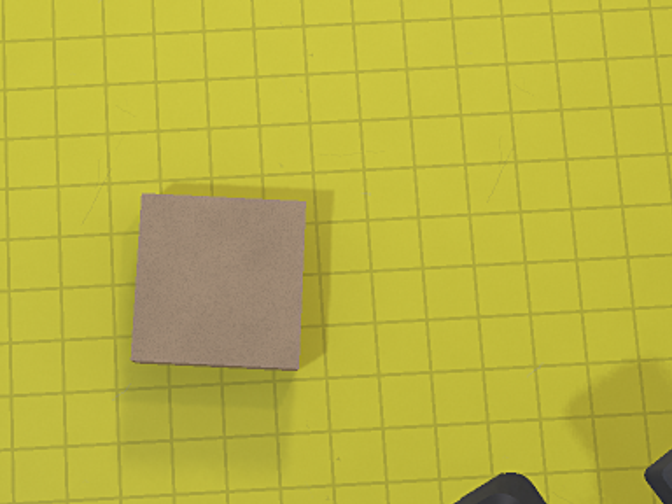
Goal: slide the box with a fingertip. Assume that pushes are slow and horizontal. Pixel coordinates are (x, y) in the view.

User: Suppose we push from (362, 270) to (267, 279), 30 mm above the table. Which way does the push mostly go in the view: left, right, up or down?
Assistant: left

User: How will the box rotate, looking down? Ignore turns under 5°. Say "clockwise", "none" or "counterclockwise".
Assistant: none
